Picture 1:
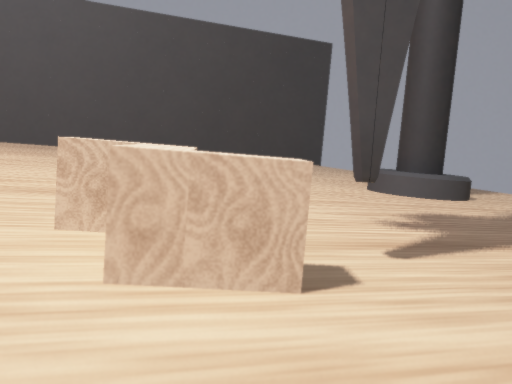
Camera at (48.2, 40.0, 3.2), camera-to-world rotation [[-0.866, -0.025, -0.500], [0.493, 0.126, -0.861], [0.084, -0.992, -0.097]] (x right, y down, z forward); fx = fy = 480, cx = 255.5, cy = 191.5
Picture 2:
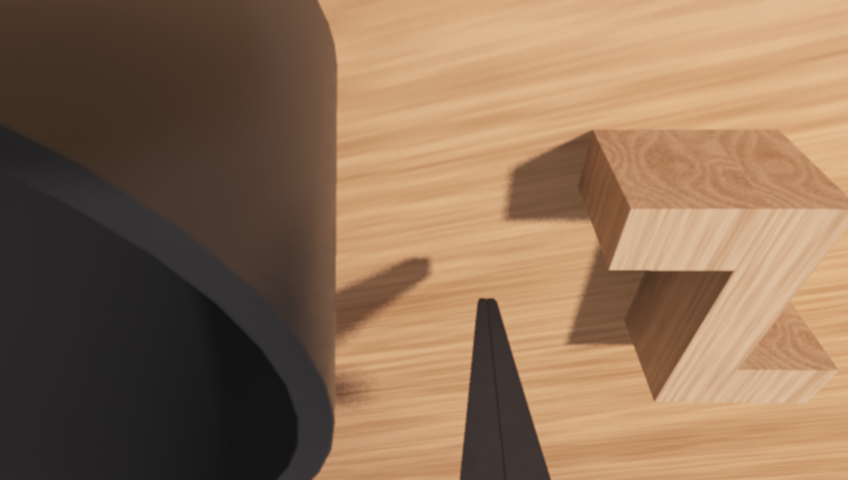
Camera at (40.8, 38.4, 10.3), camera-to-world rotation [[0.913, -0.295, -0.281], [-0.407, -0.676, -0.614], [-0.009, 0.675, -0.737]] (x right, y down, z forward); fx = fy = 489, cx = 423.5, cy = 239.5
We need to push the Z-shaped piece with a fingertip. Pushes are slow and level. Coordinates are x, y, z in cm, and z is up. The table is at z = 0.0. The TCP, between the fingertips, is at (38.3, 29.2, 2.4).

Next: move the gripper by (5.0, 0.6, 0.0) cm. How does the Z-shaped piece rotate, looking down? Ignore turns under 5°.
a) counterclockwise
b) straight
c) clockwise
c

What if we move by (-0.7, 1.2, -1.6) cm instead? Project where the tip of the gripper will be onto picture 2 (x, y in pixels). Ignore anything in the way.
(439, 240)

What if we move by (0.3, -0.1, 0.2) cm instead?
(498, 310)

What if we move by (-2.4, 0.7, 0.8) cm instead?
(384, 340)
